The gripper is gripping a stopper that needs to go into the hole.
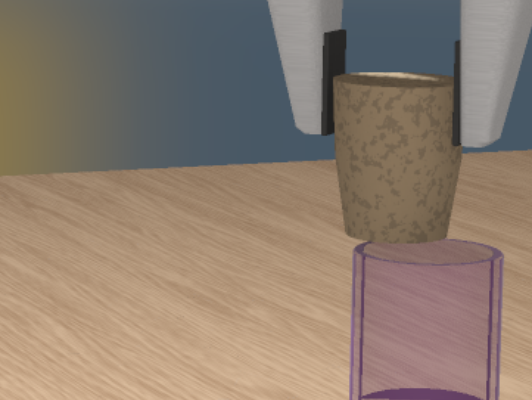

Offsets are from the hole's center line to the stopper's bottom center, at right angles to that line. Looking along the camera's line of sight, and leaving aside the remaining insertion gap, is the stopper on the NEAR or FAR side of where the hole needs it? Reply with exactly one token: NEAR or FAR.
FAR
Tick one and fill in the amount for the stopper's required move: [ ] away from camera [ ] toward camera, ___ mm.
Toward camera, 5.6 mm
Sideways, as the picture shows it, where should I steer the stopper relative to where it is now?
Further right
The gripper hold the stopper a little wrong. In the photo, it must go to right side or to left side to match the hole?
Right side
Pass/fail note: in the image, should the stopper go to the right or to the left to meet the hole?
To the right
